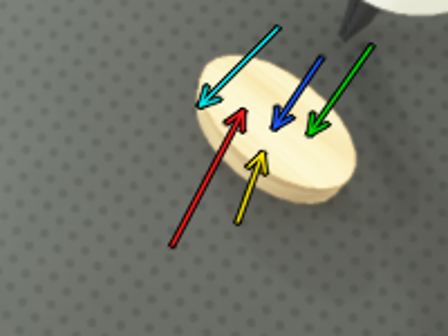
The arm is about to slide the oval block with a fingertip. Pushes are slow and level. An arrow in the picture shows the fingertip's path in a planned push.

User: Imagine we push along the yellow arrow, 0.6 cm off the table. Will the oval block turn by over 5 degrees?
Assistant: No

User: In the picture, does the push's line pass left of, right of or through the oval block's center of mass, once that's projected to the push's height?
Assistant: Through it

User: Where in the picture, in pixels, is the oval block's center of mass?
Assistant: (272, 131)

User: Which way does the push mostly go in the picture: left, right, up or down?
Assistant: up

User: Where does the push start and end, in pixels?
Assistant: From (237, 222) to (262, 153)
